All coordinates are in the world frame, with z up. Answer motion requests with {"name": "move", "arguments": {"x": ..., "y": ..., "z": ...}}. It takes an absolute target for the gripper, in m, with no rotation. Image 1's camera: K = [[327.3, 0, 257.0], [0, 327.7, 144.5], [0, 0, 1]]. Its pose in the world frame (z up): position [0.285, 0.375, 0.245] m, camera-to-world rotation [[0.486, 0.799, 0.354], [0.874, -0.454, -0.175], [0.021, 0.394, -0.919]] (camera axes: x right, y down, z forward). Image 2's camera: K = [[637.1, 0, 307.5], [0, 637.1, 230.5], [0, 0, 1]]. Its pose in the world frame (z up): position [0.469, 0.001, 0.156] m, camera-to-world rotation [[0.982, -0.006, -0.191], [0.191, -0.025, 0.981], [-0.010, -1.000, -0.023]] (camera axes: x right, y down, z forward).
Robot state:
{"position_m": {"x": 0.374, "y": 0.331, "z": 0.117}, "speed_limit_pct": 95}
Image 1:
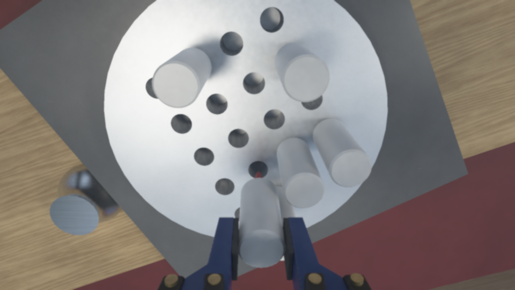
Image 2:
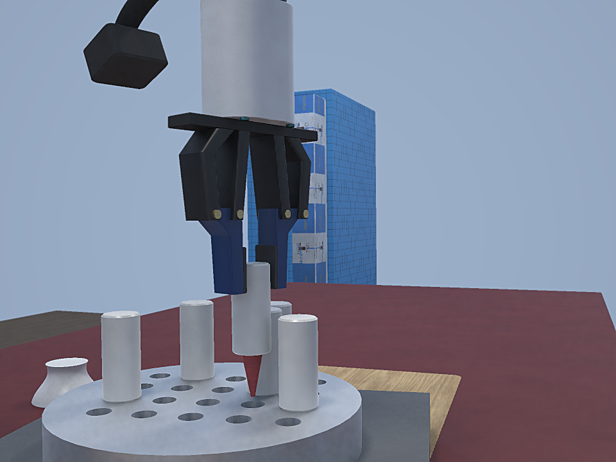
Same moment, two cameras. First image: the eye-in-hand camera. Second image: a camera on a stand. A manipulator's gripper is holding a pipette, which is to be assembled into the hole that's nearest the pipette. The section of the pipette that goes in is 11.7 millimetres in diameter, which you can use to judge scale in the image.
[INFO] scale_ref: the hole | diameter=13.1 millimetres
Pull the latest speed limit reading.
95%

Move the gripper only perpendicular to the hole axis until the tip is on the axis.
{"name": "move", "arguments": {"x": 0.374, "y": 0.331, "z": 0.117}}

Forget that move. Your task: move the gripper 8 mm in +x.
{"name": "move", "arguments": {"x": 0.382, "y": 0.331, "z": 0.117}}
